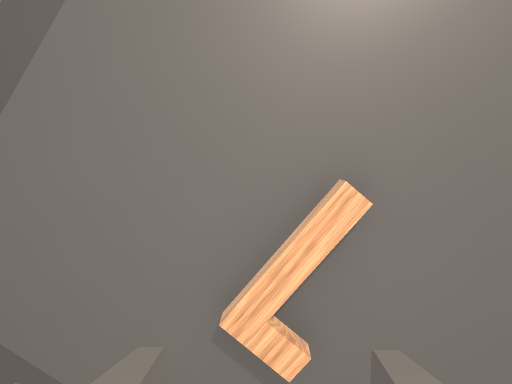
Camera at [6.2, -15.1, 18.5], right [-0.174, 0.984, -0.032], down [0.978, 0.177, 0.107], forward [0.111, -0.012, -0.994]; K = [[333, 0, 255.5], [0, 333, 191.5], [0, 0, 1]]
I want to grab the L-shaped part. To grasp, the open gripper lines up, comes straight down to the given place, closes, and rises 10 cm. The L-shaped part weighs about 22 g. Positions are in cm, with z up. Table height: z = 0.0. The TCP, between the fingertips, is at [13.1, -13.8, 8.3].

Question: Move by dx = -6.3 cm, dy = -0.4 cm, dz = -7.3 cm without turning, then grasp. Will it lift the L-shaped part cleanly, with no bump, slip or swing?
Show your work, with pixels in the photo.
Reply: Open fingertips: [217, 169] and [345, 169]
Their height above the table: 1.1 cm
Way in: a finger hits the L-shaped part at [347, 183].
Answer: No

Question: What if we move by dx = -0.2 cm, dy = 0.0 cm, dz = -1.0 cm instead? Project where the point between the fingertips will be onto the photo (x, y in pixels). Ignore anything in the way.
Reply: [268, 346]
